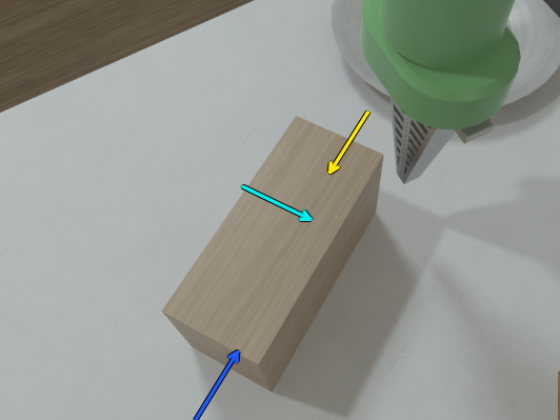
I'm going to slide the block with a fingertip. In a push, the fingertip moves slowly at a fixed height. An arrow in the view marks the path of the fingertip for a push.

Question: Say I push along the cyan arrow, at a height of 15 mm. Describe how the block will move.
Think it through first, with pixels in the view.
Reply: The push goes from (243, 186) to (309, 219).
In the view, it goes mostly right.
The center of mass is at (283, 254). Projected to the push's height, it's at (286, 268).
The push's line passes above the center of mass.
Pushing right, above the center of mass, turns it clockwise.
Answer: It slides, and turns clockwise by about 30° (seen from above).
